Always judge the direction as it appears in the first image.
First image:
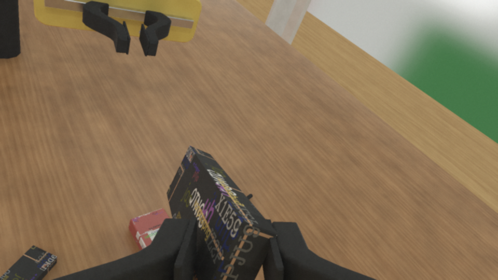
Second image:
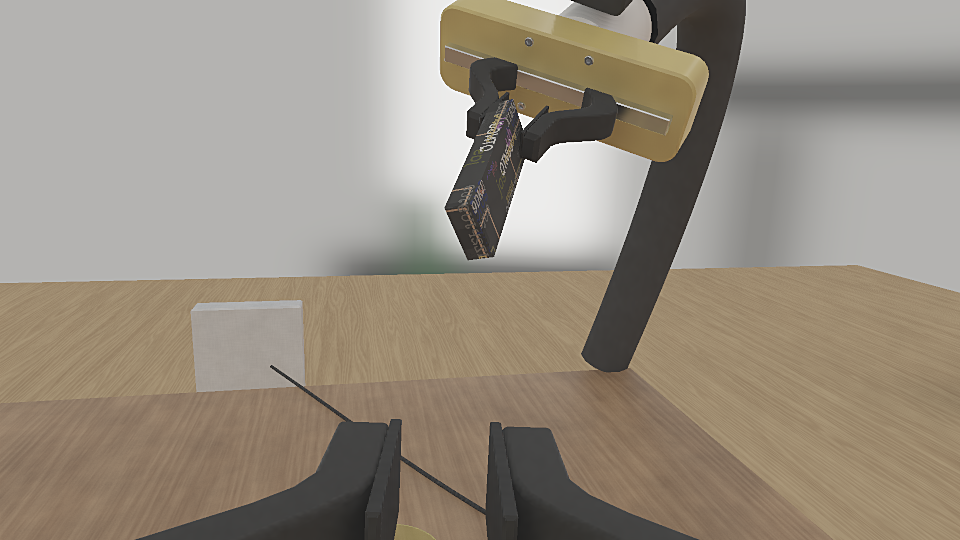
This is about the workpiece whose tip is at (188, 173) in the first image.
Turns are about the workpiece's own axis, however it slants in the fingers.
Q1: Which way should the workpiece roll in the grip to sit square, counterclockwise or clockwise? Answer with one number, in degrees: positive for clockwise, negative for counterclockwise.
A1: -25
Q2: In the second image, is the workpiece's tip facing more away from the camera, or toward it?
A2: Toward
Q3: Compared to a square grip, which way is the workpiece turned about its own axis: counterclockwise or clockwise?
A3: Clockwise
